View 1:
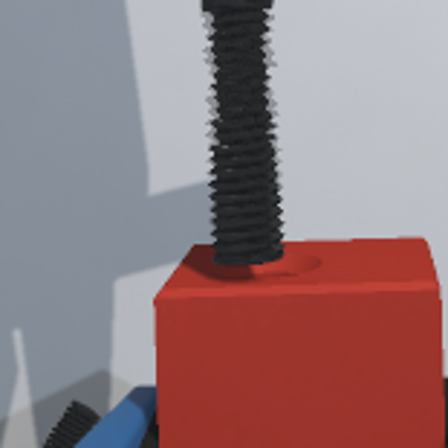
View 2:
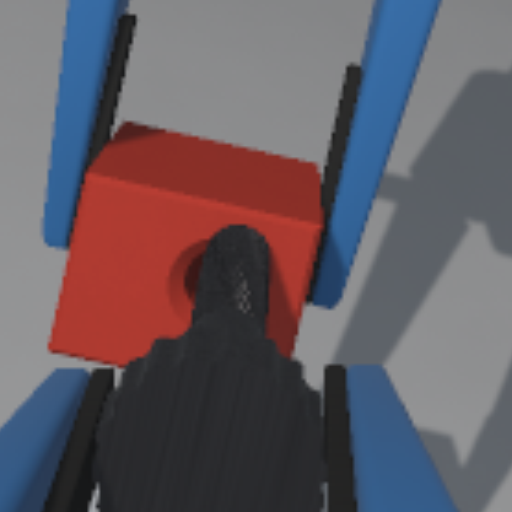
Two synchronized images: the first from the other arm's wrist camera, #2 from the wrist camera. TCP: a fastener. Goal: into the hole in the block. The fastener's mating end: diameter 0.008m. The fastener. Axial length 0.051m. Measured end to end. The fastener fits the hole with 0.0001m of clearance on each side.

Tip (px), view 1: [248, 259]
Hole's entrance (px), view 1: [268, 264]
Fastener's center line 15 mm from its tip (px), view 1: [242, 116]
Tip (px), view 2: [237, 255]
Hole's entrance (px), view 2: [217, 287]
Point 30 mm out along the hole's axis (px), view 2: [197, 382]
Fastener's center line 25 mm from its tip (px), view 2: [226, 339]
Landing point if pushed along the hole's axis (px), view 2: [238, 251]
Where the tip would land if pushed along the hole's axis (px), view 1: [249, 276]

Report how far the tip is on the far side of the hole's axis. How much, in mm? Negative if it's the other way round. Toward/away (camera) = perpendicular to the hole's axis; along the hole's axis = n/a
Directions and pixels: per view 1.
-4.6

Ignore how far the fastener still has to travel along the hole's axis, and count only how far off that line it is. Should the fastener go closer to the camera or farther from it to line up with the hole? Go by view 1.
Farther

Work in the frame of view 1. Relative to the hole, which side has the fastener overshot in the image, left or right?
Left

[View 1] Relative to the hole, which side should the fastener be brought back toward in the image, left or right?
Right

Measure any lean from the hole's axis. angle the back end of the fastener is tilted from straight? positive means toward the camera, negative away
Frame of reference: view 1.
-3°
